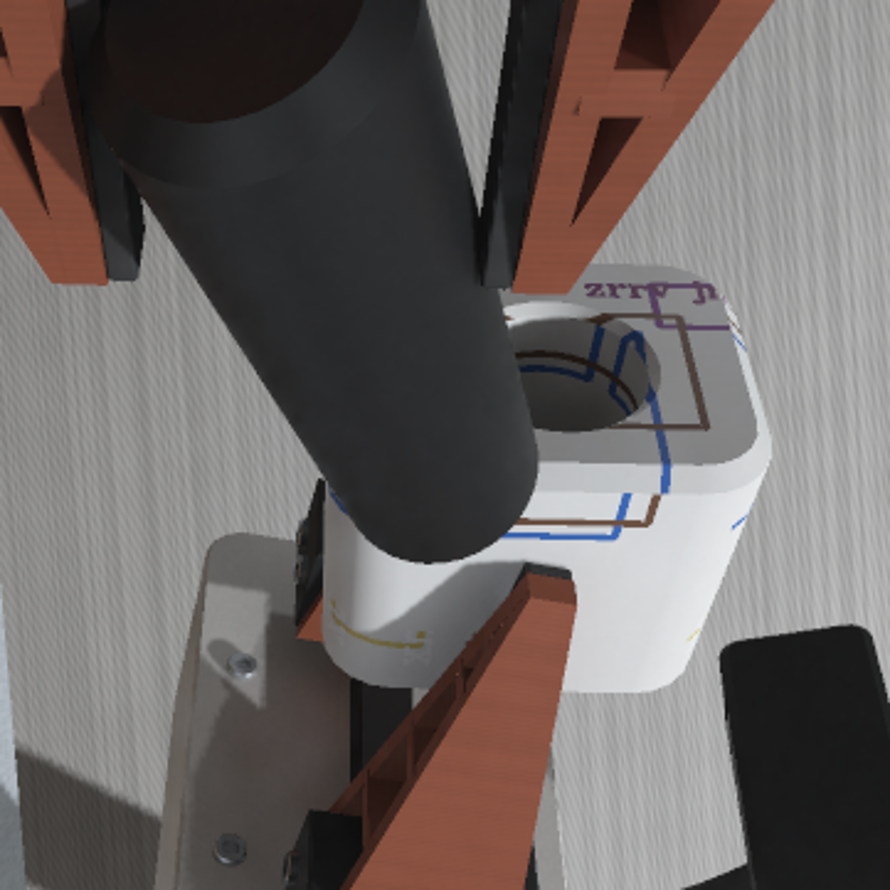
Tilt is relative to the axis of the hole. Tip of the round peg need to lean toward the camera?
Yes
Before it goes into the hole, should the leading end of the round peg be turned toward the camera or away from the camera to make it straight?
toward
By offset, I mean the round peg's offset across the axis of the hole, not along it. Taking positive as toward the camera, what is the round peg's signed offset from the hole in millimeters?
+26.2 mm
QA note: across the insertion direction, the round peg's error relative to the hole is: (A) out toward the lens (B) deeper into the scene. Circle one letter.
A
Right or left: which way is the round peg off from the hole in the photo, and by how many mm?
Left, 8.9 mm
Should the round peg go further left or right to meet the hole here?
right
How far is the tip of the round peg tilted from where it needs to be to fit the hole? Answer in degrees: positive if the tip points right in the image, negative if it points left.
+12°
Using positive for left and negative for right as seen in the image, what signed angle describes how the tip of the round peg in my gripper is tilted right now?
-12°
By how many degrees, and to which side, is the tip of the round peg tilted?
12° to the right
